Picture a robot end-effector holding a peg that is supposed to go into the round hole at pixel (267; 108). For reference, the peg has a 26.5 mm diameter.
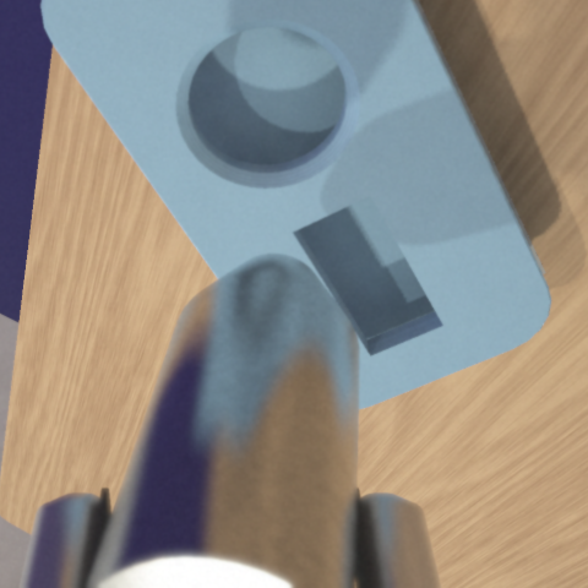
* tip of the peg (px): [276, 292]
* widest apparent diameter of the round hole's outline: 160 px
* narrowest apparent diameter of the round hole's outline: 146 px
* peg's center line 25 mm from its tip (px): [257, 395]
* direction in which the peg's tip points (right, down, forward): [0.14, -0.47, 0.87]
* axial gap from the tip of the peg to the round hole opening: 23.8 mm
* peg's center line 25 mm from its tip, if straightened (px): [284, 404]
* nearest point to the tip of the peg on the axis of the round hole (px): [273, 177]
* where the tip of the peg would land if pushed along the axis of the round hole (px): [270, 213]

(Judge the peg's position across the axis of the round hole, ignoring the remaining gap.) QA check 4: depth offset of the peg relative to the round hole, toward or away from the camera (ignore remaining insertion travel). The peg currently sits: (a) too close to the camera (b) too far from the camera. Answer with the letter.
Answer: b

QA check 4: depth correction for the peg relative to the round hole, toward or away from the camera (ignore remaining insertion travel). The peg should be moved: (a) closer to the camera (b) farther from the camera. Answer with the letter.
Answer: a

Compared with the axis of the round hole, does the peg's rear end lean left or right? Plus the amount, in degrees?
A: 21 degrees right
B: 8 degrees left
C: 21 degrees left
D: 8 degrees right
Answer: B

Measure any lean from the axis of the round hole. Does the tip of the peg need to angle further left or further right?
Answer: Further left

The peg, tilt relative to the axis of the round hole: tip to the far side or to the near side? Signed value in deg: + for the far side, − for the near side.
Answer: 4

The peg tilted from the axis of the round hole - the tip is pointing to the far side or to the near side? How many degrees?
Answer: 4 degrees to the far side
